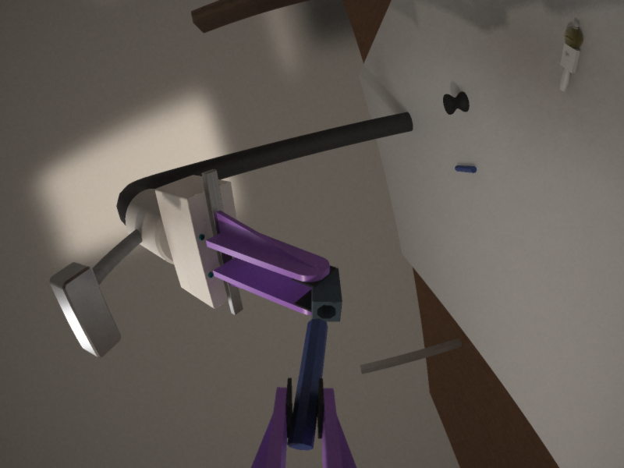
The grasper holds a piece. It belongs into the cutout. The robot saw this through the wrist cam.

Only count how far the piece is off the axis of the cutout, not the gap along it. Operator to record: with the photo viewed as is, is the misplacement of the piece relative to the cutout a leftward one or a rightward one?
Leftward
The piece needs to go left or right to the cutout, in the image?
Right
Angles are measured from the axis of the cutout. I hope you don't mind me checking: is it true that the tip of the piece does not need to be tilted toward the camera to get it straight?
Yes
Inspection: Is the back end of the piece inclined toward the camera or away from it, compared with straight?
The back end is inclined 6.2° away from the camera.
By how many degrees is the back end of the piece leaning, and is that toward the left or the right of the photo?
7.3°, toward the left.
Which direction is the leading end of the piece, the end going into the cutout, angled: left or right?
right
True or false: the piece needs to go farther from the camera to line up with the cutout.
True
